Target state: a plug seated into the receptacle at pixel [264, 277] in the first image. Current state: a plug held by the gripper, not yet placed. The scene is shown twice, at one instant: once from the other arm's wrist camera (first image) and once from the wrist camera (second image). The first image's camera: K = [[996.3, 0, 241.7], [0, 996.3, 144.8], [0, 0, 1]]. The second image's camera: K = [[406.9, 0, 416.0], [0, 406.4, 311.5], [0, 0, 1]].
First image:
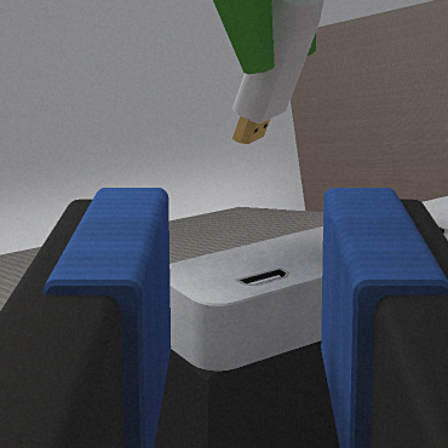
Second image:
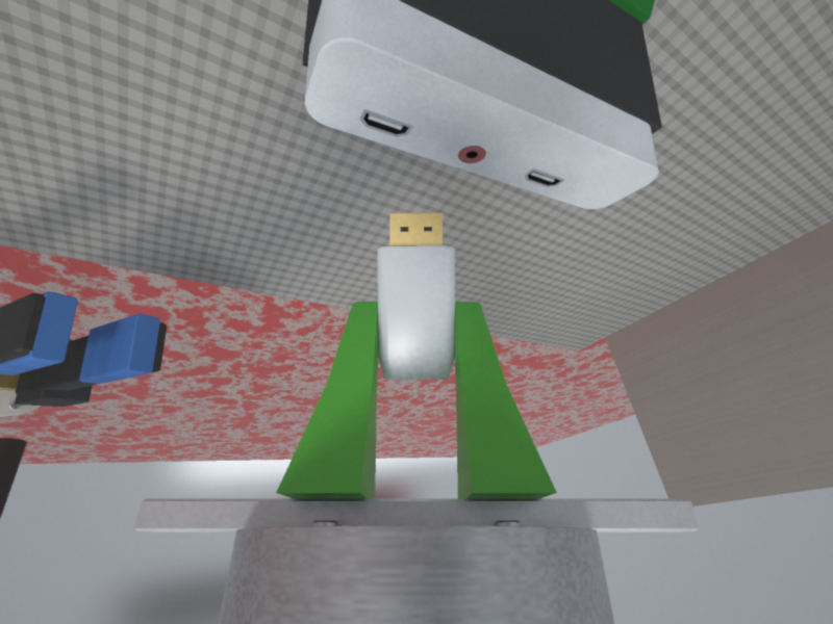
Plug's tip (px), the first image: [249, 137]
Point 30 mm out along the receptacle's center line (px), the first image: [267, 178]
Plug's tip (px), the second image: [416, 214]
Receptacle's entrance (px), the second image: [385, 125]
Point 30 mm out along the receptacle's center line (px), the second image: [383, 208]
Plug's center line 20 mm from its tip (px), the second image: [416, 288]
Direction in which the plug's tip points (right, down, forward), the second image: [0.00, -1.00, -0.06]
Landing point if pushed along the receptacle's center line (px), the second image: [416, 98]
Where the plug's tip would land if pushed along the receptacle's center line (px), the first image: [246, 258]
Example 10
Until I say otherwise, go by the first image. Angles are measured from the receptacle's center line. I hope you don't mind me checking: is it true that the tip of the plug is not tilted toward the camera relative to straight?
Yes
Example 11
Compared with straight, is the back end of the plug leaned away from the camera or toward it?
Toward the camera
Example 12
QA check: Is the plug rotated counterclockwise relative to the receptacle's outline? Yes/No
Yes
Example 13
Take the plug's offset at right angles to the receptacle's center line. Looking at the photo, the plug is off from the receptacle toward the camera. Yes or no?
No
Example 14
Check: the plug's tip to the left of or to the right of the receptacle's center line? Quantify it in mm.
5.5 mm left
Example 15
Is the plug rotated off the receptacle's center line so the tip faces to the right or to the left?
Left
